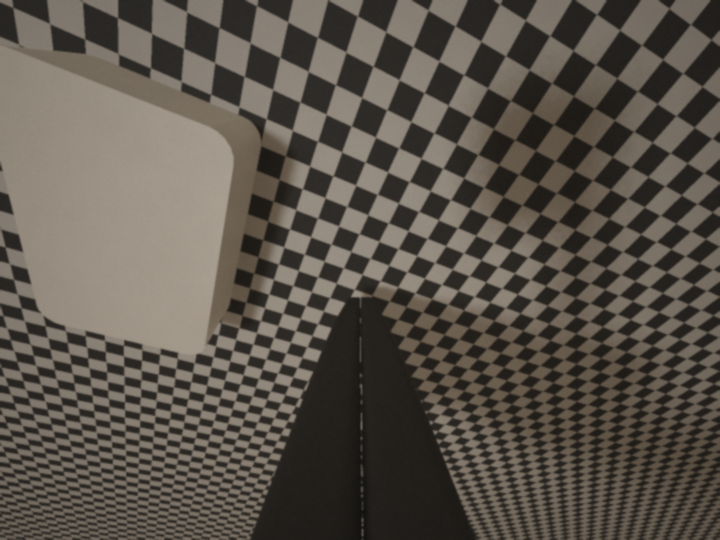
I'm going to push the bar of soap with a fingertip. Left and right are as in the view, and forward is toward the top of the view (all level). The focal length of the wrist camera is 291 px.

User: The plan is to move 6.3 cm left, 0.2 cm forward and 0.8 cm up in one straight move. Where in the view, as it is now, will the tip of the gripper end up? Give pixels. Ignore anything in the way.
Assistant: (193, 311)

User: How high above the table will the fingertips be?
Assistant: 2.0 cm

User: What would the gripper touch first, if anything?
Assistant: The bar of soap

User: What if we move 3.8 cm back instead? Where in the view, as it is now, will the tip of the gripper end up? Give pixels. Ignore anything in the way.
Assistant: (360, 366)

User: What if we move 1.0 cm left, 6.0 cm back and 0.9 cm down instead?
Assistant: (342, 379)

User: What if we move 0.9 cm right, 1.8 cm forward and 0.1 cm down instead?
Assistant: (384, 263)
